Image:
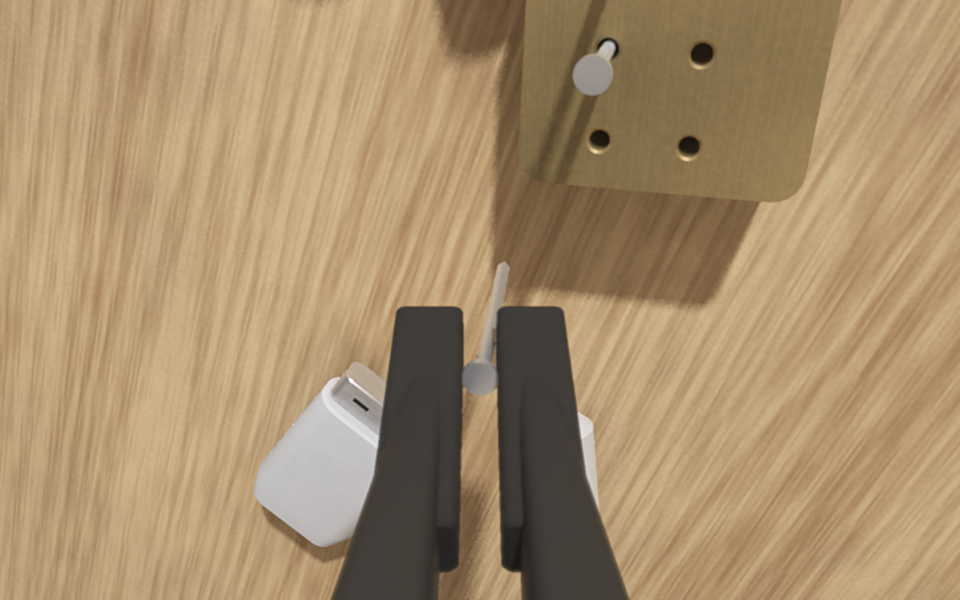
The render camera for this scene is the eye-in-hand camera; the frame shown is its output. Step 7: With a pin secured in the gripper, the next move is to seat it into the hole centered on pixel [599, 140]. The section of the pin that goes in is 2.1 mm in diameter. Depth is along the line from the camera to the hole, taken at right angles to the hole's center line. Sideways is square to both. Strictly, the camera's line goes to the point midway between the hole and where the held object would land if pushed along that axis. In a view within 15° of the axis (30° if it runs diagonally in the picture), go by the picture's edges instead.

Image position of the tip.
(504, 262)

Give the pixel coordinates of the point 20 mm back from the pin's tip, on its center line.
(494, 311)

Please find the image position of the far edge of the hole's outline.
(594, 150)

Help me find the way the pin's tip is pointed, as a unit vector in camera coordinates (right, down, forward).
[0.10, -0.40, 0.91]

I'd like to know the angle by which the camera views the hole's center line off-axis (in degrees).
13.0°

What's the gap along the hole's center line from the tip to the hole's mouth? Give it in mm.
Hard to tell from nearly end-on: about 0 to 7 mm. A side view would help.

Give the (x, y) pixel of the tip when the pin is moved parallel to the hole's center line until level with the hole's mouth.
(504, 261)

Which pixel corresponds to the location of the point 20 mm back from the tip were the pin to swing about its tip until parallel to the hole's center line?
(479, 311)

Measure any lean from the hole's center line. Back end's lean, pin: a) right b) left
a

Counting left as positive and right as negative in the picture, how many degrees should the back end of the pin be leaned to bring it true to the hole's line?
5.7°

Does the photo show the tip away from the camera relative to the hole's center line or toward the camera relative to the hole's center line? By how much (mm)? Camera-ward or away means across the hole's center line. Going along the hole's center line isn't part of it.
away, 24.9 mm

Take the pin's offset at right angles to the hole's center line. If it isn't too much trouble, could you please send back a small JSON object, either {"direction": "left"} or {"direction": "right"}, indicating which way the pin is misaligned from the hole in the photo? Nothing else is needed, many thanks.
{"direction": "left"}

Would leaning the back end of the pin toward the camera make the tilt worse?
Yes
